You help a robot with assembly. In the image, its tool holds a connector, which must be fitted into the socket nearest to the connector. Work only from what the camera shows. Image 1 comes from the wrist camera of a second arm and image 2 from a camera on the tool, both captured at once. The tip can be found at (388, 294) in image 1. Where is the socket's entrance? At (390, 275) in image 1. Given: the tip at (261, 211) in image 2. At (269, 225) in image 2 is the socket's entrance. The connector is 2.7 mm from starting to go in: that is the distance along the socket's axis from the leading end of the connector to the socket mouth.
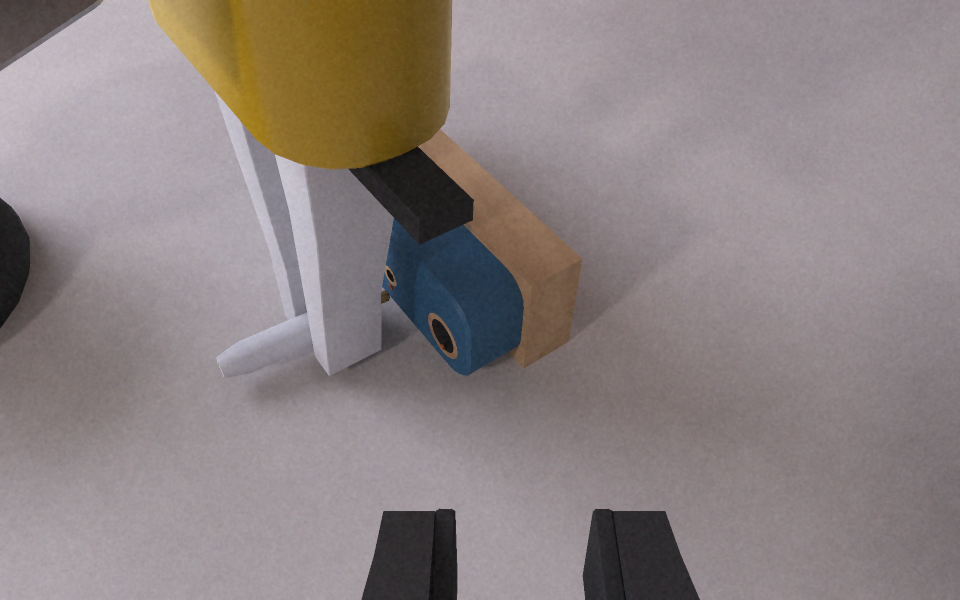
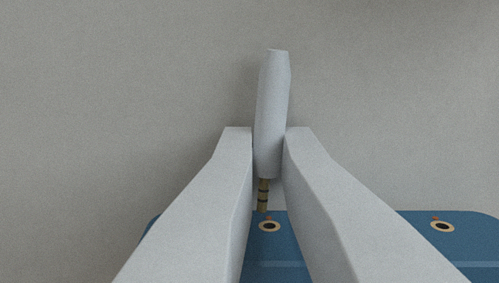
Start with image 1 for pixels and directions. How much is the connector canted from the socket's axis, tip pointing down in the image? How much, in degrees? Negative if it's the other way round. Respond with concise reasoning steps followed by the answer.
Tip at (388, 294)
50 mm back along its center line: (229, 363)
If it were straight, that would be at (235, 372)
The difference has a component of 10.2 px up in the image
At about 3.57 px/mm, that's 10.2 / 3.57 = 2.9 mm
Its back end leans asin(2.9 / 50) = 3° that way, so its tip points down in the image
Final answer: 3
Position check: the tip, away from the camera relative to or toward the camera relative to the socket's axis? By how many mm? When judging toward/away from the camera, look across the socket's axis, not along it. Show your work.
Image 1: tip at (388, 294), socket at (390, 275)
Image 2: tip at (261, 211), socket at (269, 225)
Let g be the gap along the axis, d the offset away from image 1's camera, and s the offset downward in image 1
s ≈ 4.8 mm
In image 1 it looks 3.2 mm out along the axis: 0.95 g + 0.31 d = 3.2
In image 2 it looks -2.8 mm across the axis (right is positive): 0.57 d - 0.82 s = -2.8
Solving: g = 2.7 mm, d = 2.0 mm
Final answer: 2.0 mm away
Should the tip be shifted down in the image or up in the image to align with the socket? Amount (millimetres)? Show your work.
Tip at (388, 294), socket at (390, 275)
Gap along the axis ≈ 2.7 mm
Pushed straight in, it lands at (395, 290)
Its miss has a component of 15.9 px down in the image
Scale that way ≈ 3.29 px/mm
Offset = 15.9 / 3.29 = 4.8 mm
Final answer: 4.8 mm up
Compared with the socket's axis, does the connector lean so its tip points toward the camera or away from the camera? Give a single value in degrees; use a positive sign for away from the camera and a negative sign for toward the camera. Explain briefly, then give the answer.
If it were straight, the connector would be seen about 73° from end-on
It's seen about 76° from end-on
Its back end leans 76 - 73 = 3° away from the camera, so its tip points toward the camera
Final answer: -3
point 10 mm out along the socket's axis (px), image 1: (361, 290)
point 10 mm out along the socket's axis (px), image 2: (270, 197)
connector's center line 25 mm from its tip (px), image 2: (268, 140)
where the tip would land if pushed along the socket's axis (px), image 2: (261, 219)
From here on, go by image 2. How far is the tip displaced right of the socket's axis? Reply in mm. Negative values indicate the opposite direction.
-2.7
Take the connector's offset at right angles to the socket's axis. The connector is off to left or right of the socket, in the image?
Left
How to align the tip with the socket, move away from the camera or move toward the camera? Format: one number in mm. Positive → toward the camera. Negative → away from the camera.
4.5
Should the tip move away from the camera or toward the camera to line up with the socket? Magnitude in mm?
4.5 mm toward
